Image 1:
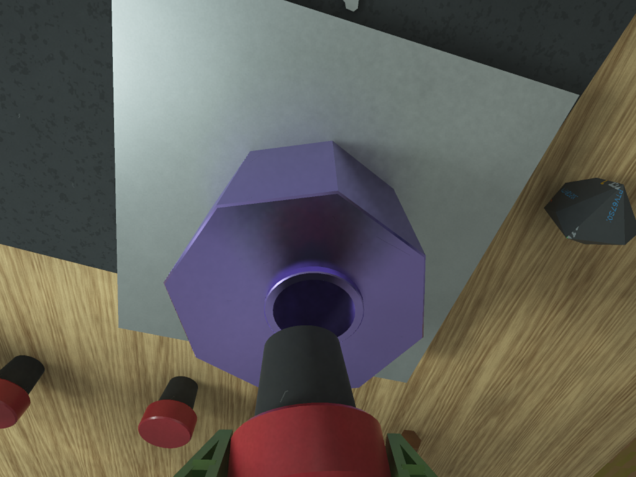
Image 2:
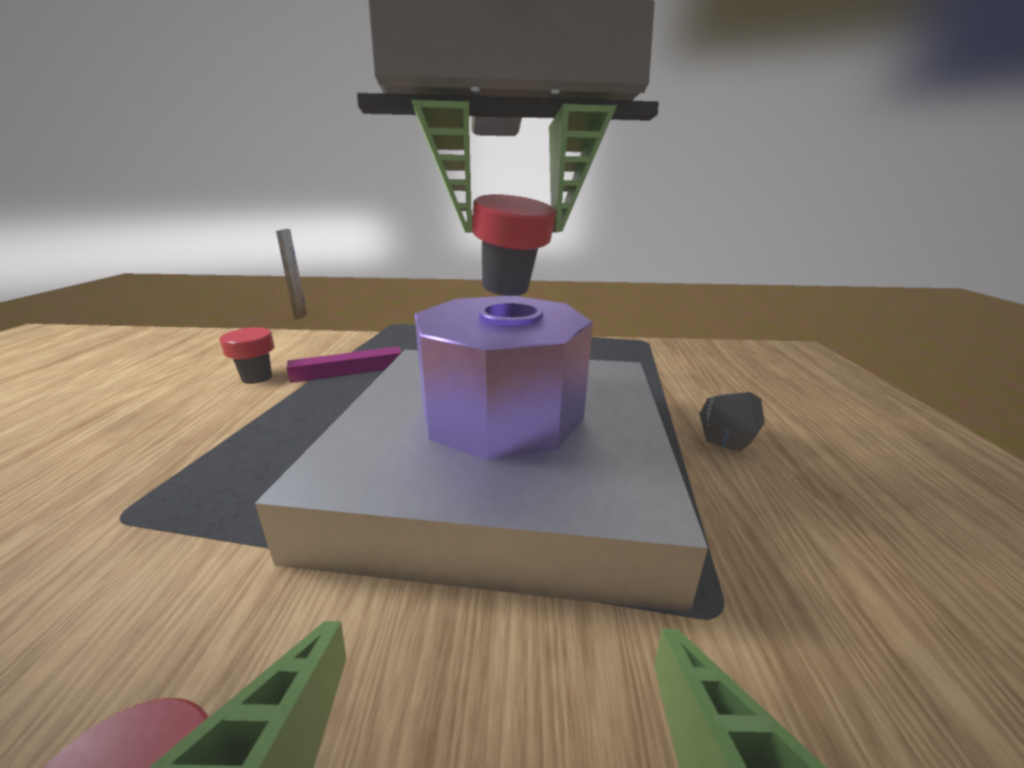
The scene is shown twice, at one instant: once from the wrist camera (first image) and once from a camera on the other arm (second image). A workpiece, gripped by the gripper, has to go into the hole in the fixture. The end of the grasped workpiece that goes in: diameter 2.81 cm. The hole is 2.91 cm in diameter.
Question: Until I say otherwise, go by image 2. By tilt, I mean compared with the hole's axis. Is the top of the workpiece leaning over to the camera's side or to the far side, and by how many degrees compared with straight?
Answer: To the camera's side, 10 degrees.
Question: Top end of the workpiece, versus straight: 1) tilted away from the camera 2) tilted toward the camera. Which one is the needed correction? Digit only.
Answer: 1
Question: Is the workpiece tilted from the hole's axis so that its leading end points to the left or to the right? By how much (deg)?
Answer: left, 6 degrees
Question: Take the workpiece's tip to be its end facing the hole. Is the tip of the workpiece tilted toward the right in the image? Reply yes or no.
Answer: no
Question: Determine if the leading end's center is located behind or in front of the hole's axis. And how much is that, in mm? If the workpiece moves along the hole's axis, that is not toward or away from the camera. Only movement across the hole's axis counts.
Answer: in front, 3 mm
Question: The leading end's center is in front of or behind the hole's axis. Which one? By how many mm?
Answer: in front, 3 mm
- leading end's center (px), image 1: (302, 348)
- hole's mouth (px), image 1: (314, 313)
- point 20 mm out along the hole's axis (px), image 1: (312, 358)
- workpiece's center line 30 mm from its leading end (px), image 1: (307, 451)
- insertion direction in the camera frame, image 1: [0.01, -0.50, 0.87]
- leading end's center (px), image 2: (505, 286)
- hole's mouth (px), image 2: (511, 310)
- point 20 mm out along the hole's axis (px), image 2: (511, 272)
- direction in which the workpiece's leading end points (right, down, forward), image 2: [-0.12, 0.81, 0.57]
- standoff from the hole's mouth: 14 mm
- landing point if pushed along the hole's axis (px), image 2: (505, 311)
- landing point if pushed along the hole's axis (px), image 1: (303, 318)
